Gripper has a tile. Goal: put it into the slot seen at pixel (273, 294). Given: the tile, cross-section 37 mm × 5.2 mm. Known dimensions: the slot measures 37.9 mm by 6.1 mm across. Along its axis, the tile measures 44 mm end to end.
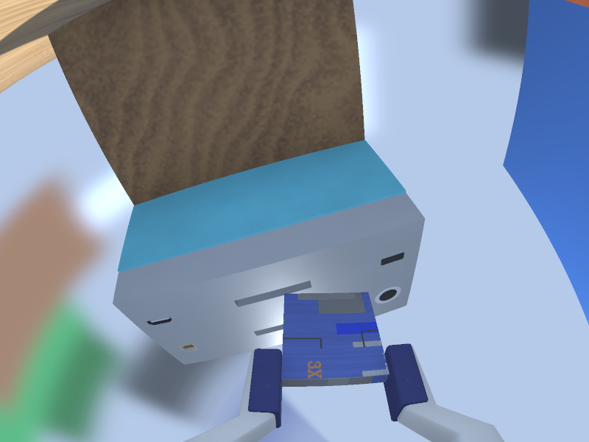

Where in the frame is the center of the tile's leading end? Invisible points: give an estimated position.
x=326, y=297
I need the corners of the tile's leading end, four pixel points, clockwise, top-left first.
x=284, y=293, x=368, y=291, x=366, y=300, x=284, y=301
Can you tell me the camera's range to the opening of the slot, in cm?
15.1 cm
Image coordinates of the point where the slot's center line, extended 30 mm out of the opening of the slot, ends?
x=285, y=350
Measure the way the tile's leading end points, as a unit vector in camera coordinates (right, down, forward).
[0.00, -0.49, 0.87]
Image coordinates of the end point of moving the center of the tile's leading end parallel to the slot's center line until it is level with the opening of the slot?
x=318, y=274
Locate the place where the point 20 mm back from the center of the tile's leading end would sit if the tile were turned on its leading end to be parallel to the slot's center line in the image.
x=339, y=336
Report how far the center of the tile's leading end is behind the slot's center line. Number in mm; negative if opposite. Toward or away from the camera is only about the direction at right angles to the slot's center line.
-7
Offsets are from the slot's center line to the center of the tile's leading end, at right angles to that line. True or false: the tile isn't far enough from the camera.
True
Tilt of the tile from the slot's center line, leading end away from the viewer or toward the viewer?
Away
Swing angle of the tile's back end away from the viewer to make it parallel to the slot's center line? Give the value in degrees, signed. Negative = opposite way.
15
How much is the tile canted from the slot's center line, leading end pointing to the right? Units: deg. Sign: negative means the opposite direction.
10
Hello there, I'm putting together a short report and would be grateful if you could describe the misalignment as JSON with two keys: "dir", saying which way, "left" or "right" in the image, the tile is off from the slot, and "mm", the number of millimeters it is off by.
{"dir": "right", "mm": 23}
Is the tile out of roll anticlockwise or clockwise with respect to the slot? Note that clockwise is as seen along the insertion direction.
Clockwise
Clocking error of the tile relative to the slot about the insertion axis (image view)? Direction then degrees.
CW 11 deg
